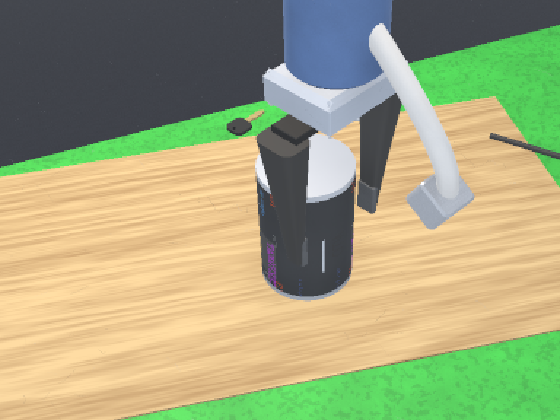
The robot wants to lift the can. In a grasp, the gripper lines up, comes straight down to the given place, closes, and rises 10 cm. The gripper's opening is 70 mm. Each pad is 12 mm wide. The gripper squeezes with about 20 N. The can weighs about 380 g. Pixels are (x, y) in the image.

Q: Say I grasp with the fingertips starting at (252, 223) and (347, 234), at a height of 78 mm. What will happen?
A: It slips out as the fingers close.
